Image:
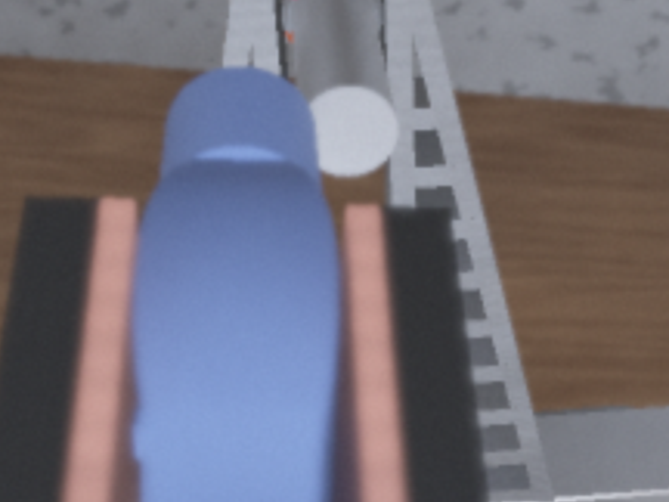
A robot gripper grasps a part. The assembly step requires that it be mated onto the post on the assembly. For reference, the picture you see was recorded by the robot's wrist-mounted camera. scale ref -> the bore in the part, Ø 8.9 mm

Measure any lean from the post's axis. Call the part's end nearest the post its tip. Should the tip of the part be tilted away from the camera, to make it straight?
Yes
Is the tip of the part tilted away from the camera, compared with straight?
No
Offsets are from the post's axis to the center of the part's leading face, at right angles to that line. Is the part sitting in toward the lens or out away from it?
in
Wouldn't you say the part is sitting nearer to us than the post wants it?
Yes
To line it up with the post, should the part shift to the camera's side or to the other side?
the other side
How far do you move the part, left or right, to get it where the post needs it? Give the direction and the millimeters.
9.2 mm right
